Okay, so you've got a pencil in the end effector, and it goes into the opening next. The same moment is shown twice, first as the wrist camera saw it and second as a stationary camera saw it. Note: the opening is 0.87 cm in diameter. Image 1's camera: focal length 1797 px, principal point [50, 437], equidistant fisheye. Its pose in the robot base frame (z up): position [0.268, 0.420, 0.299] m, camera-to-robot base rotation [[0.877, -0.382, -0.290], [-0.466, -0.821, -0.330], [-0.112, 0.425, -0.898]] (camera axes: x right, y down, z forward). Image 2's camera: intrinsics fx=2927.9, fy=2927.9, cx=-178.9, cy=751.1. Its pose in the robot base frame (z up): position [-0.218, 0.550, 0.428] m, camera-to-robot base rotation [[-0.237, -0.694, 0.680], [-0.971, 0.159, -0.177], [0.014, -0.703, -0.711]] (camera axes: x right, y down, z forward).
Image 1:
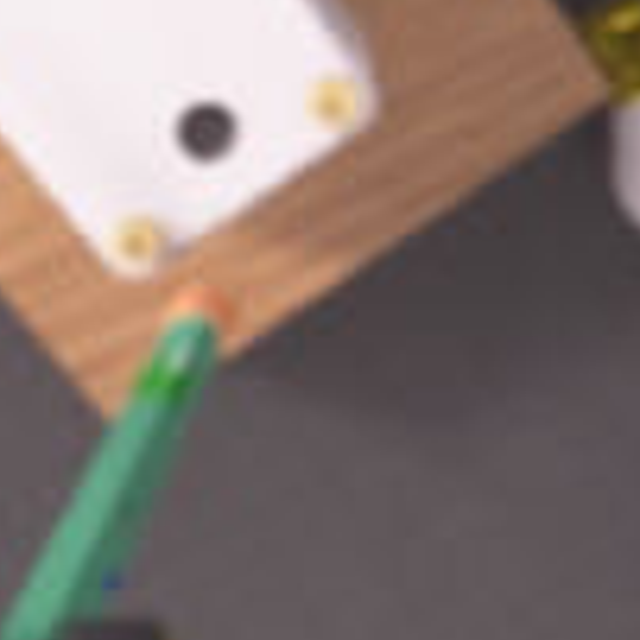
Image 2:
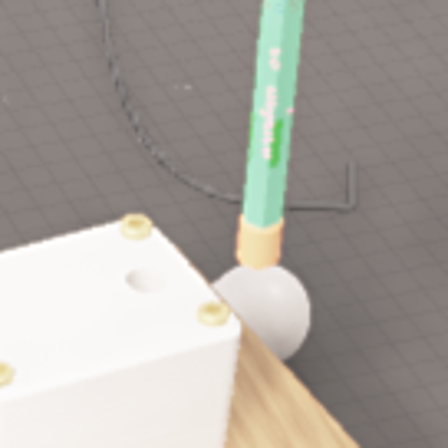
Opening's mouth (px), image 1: [207, 132]
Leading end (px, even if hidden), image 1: [206, 312]
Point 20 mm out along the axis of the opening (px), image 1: [202, 177]
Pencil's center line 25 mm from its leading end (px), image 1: [172, 382]
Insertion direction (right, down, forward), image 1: [0.11, -0.42, 0.90]
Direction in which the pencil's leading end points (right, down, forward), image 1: [0.24, -0.39, 0.89]
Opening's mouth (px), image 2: [146, 280]
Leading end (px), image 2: [258, 259]
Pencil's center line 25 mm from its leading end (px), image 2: [267, 162]
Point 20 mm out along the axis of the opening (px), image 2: [156, 197]
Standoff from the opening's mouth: 8.7 mm
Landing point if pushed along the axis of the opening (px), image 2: [252, 294]
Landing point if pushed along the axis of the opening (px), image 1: [209, 288]

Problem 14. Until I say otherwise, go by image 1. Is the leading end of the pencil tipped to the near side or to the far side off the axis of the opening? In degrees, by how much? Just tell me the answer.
1° to the far side

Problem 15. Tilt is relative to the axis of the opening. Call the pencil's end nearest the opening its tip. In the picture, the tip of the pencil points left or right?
right

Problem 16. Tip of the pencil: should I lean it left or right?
Left.

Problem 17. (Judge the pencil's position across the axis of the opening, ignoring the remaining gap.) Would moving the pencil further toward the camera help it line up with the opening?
Yes

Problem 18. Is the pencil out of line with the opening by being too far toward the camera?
No

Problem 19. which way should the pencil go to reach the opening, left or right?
left

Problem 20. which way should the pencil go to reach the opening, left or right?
left
